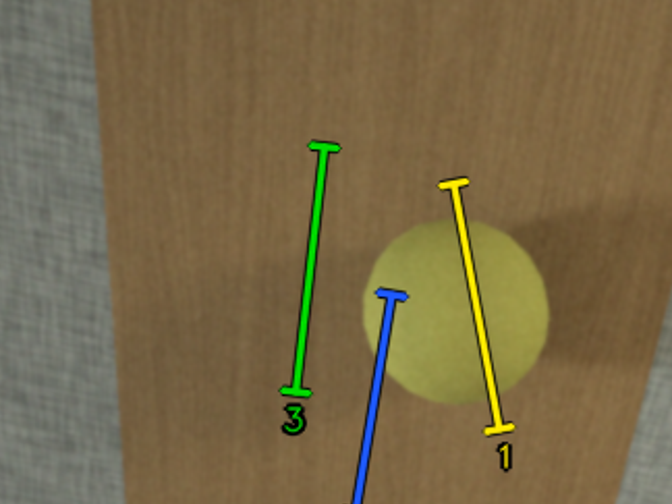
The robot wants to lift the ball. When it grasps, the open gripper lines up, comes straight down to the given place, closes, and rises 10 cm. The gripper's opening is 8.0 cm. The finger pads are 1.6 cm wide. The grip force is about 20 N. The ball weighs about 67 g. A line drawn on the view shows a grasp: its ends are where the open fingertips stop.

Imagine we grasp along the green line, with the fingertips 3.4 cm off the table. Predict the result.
The fingers miss it, and close on air.
